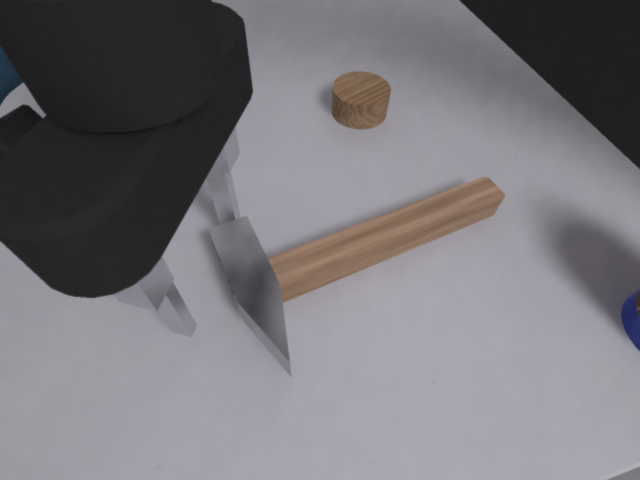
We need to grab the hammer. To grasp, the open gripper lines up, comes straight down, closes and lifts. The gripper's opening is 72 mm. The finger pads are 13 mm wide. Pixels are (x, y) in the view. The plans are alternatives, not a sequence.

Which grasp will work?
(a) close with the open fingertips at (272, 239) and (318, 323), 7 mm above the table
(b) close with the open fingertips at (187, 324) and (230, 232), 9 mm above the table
(a)

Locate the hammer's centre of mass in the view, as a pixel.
(267, 276)
